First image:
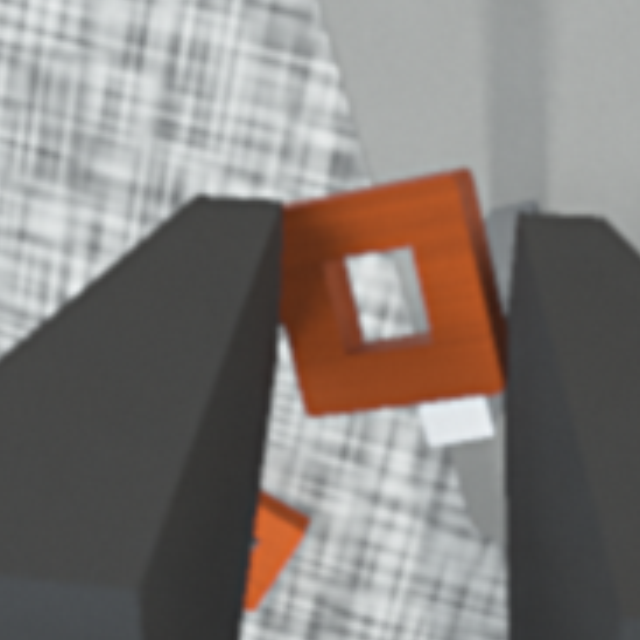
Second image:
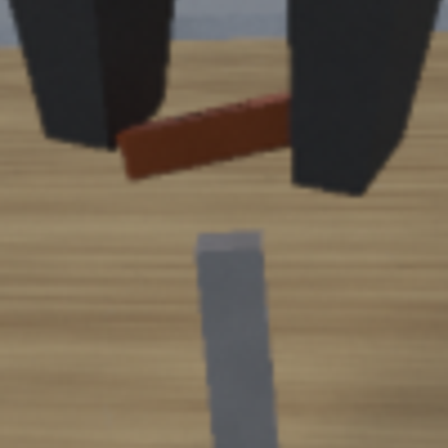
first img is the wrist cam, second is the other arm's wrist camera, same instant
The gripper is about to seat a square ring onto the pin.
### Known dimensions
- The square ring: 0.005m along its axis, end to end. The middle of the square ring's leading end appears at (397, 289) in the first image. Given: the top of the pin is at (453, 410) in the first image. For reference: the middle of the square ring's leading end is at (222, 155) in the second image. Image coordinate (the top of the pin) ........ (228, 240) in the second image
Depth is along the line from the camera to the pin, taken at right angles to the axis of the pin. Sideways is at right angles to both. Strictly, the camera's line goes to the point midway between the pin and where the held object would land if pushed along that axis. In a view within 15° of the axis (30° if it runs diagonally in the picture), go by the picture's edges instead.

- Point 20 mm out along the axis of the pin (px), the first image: (411, 523)
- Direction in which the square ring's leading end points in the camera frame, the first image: [0.40, -0.14, 0.91]
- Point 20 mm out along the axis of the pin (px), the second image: (209, 26)
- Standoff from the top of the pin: 5 mm
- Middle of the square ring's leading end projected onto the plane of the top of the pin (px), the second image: (226, 202)
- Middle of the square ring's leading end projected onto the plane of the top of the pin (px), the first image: (408, 269)
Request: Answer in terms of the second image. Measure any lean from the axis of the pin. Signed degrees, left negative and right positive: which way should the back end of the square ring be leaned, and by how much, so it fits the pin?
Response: +8°
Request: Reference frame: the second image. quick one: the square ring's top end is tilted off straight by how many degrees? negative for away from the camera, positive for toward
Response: -9°
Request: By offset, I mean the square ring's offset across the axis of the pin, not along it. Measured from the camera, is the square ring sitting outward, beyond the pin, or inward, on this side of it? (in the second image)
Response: Outward
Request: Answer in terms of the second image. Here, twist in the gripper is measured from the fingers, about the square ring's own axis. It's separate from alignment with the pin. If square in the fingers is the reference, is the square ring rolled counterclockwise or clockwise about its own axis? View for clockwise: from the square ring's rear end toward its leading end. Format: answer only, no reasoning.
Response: Counterclockwise
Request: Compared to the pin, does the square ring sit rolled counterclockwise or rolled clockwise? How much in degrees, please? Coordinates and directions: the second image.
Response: 0°
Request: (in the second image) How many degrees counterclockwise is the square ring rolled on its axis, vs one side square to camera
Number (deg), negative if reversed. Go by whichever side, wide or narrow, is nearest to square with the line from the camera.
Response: -3
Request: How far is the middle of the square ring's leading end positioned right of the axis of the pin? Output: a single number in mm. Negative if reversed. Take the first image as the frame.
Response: -9
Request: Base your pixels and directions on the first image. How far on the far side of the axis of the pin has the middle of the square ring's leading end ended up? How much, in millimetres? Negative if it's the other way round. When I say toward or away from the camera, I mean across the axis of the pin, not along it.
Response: -11
